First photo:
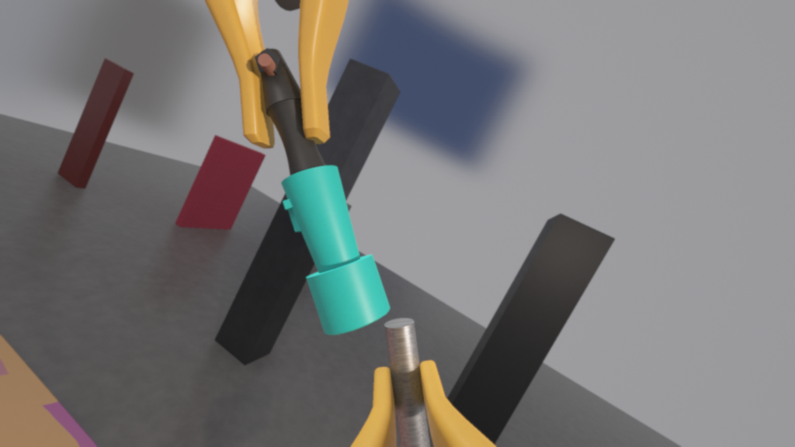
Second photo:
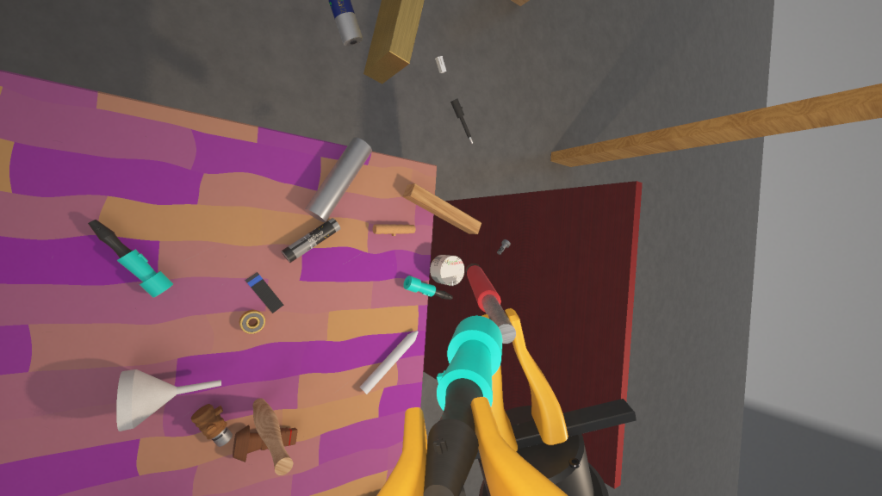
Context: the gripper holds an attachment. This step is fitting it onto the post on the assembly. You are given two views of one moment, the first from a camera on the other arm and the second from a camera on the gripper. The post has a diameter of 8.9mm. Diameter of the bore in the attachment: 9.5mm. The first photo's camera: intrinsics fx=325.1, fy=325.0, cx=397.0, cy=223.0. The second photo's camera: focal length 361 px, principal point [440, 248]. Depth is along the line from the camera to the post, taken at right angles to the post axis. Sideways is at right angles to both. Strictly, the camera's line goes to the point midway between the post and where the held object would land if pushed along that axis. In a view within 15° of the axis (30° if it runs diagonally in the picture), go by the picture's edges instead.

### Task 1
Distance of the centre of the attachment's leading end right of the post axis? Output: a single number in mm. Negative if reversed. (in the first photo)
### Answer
-12.1

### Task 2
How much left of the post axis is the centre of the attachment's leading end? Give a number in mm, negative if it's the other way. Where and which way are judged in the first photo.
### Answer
12.1

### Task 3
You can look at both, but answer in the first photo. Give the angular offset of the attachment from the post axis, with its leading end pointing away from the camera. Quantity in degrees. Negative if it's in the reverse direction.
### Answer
-2

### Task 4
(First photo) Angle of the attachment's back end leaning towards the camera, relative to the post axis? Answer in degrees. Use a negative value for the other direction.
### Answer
-2

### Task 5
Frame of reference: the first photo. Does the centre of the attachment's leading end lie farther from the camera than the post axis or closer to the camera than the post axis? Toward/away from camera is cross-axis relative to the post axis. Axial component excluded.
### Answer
farther

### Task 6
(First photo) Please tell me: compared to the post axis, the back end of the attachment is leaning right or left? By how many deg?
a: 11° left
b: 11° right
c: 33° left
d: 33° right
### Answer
a

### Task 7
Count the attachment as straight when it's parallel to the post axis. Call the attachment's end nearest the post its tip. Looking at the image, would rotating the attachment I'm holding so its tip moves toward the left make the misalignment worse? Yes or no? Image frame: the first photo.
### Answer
No
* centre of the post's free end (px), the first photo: [399, 322]
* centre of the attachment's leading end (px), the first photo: [357, 319]
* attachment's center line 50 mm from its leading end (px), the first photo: [305, 163]
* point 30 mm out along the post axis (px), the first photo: [386, 223]
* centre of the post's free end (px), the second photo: [505, 333]
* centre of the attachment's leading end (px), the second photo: [478, 338]
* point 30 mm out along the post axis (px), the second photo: [521, 363]
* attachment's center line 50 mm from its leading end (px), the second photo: [462, 403]
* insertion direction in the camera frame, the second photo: [0.00, -0.11, 0.99]
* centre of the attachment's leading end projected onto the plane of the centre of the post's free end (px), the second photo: [477, 336]
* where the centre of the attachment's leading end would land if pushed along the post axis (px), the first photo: [358, 326]

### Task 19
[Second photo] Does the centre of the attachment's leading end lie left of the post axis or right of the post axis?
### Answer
left
